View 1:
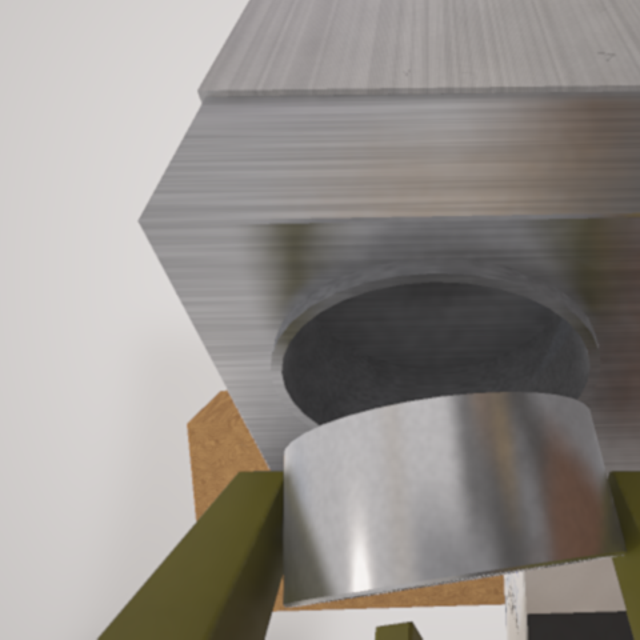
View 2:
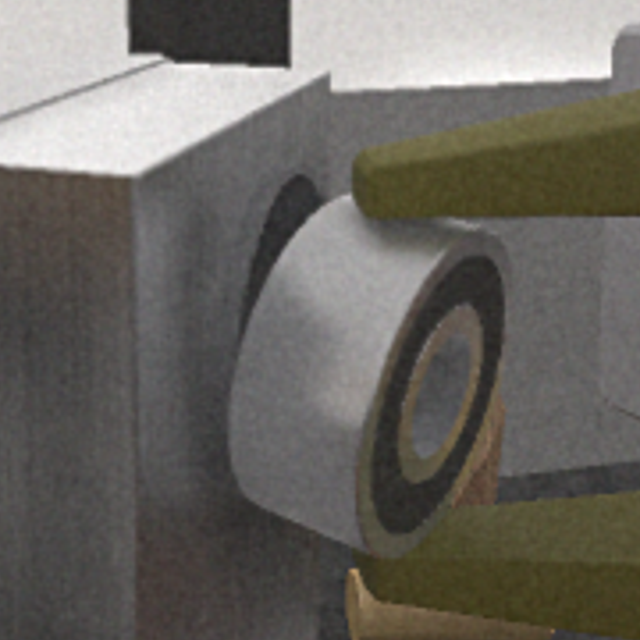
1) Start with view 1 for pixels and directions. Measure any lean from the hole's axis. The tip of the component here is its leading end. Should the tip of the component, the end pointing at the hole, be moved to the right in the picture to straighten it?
Yes
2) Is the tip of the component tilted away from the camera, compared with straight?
No
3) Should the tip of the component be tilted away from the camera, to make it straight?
Yes
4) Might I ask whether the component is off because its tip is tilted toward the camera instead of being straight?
Yes
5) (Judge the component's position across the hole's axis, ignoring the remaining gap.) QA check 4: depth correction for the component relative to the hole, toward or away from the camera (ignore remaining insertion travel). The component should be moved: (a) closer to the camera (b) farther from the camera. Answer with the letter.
a
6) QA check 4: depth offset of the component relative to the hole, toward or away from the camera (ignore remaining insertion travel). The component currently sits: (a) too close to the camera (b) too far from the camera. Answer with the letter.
b
